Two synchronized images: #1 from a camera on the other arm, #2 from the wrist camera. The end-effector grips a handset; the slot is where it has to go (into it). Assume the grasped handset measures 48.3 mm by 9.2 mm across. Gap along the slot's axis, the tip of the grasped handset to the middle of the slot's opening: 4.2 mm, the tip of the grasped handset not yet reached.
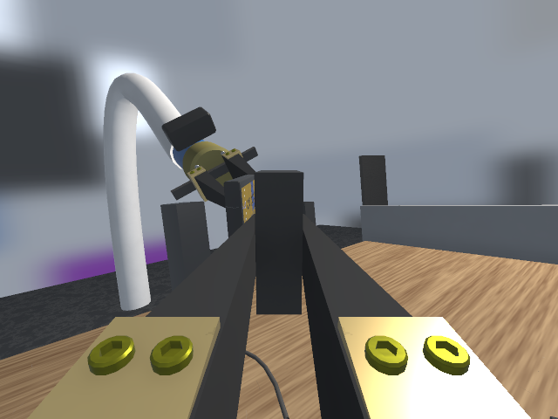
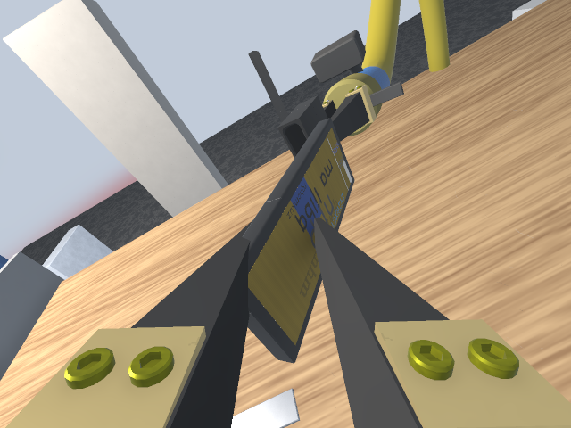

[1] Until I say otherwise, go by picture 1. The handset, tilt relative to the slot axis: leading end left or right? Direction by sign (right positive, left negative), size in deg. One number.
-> 0
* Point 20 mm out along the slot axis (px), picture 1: [279, 215]
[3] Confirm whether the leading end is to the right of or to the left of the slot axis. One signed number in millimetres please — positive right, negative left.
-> -25.3
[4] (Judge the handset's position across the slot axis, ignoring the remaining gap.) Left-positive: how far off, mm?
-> 25.3 mm
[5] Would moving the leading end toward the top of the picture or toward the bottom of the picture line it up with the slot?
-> Up
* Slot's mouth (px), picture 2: [306, 158]
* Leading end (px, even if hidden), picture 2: [337, 152]
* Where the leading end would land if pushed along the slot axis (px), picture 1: [233, 225]
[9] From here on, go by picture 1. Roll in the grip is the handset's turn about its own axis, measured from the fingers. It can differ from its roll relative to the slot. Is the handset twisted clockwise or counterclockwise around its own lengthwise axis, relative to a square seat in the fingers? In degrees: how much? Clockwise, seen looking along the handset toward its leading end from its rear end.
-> 27° counterclockwise
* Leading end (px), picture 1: [234, 223]
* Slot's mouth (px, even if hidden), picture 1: [279, 222]
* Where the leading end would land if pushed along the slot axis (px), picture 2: [338, 149]
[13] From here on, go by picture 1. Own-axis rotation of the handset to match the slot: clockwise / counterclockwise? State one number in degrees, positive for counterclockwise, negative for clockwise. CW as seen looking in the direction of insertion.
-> +3
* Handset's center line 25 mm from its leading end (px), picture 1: [240, 215]
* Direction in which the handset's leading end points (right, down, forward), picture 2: [0.36, -0.64, 0.68]
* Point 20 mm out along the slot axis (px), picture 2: [297, 173]
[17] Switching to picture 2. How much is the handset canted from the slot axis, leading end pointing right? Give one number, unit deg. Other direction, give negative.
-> 0
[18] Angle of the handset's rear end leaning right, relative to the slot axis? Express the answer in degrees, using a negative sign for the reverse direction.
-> 0
